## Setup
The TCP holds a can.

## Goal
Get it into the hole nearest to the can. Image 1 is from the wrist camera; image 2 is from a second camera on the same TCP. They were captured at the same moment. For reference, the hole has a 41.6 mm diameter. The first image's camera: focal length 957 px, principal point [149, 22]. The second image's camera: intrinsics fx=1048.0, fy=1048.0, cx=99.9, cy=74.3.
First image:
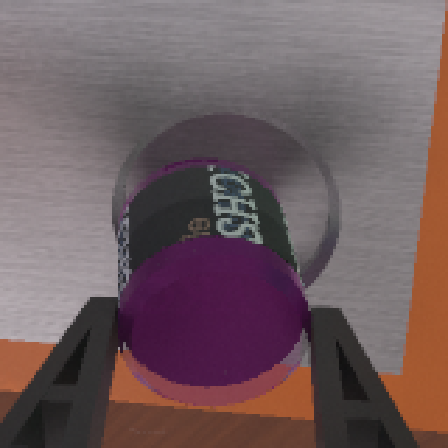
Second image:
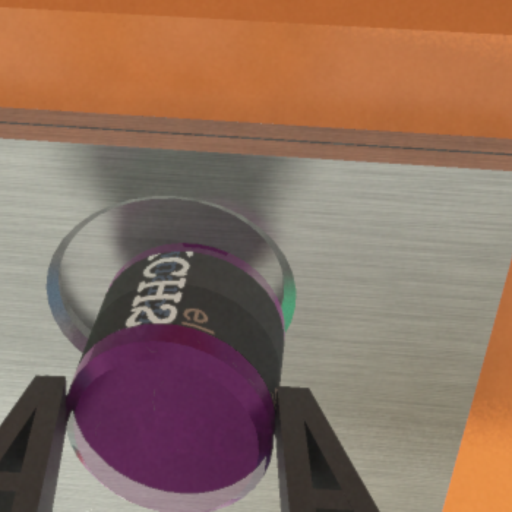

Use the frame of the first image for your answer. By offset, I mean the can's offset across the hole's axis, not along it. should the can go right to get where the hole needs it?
yes
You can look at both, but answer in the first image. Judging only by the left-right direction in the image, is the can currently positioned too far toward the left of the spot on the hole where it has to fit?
Yes
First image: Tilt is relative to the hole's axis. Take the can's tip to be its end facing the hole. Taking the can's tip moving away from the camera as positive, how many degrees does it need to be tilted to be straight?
9°
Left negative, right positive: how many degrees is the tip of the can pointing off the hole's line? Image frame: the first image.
-7°
